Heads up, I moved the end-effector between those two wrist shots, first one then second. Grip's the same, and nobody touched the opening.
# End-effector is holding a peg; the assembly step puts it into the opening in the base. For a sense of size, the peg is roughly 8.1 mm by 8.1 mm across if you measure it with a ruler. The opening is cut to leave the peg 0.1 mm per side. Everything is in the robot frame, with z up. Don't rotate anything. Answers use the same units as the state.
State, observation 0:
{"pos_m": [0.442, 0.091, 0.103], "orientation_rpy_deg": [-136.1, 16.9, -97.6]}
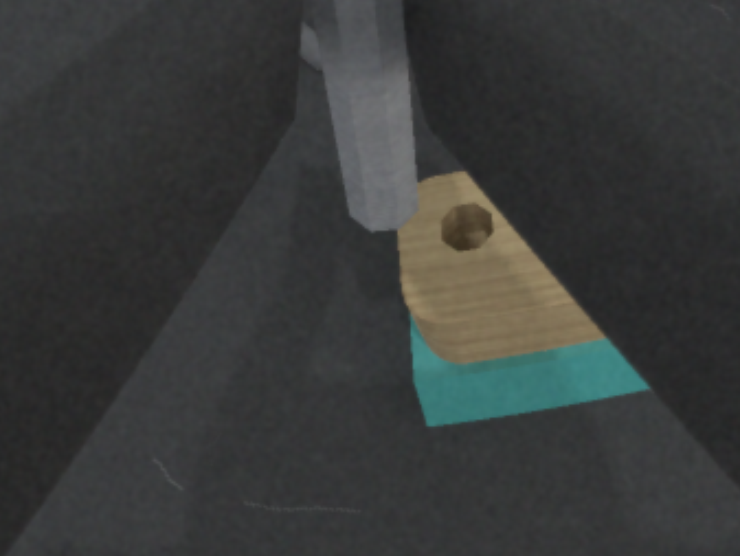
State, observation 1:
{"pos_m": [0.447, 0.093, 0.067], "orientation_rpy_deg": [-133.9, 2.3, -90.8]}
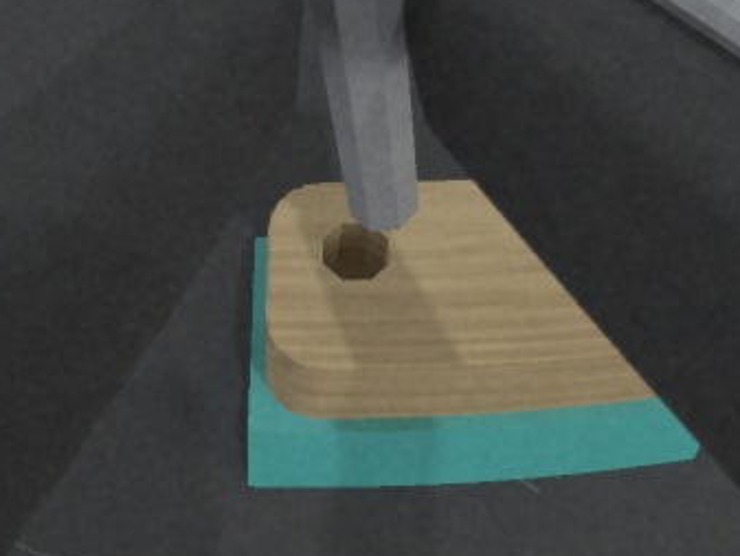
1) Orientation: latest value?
[-133.9, 2.3, -90.8]
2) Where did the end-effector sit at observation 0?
[0.442, 0.091, 0.103]
